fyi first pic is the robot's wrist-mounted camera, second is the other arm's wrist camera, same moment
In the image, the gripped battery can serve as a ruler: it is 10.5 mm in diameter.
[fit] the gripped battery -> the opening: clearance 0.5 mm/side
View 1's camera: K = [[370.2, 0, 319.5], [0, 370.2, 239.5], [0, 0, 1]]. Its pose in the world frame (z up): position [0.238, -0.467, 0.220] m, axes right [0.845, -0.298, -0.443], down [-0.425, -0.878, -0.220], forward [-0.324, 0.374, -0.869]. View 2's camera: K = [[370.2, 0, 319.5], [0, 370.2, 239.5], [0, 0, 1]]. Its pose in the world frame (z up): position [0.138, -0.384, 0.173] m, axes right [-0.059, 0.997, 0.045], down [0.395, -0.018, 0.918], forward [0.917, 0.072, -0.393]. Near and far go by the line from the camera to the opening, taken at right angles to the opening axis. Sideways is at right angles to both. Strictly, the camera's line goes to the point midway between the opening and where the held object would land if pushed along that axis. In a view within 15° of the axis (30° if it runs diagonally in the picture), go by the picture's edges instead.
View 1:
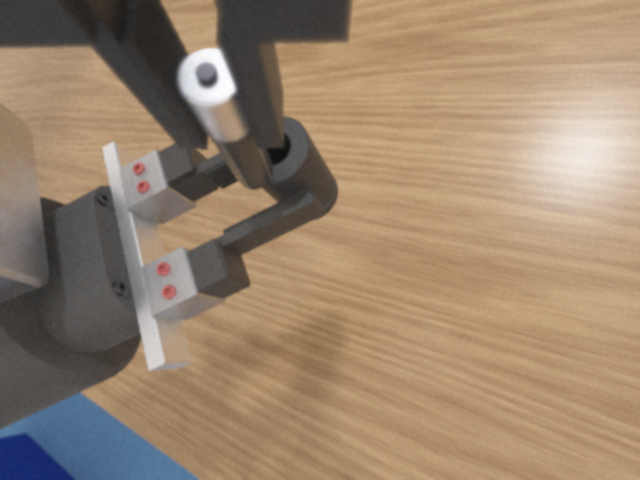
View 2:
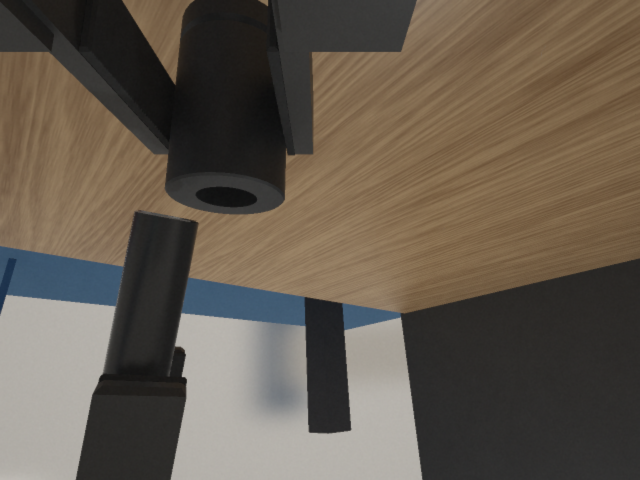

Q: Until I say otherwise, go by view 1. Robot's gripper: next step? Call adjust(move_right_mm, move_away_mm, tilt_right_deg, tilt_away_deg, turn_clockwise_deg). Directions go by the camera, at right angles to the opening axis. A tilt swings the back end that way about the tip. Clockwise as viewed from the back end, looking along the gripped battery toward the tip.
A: adjust(8.6, 6.0, -9, 14, 0)
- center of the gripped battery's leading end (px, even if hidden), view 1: (255, 172)
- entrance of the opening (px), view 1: (273, 148)
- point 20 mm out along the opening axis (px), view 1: (241, 109)
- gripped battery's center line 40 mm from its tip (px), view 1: (214, 89)
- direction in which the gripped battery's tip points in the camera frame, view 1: [0.00, 0.18, 0.98]
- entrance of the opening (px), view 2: (226, 197)
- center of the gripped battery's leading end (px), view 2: (167, 215)
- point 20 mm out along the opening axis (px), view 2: (220, 302)
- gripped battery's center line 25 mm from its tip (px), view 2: (140, 357)
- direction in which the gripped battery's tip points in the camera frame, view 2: [0.19, -0.98, 0.01]
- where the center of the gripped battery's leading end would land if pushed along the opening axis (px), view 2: (170, 185)
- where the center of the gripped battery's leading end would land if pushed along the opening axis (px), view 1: (263, 180)
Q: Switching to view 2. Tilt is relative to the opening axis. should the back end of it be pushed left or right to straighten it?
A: right
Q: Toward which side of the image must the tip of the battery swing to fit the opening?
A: Left
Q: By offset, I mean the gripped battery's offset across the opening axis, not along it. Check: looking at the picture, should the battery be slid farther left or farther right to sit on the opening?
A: Farther right
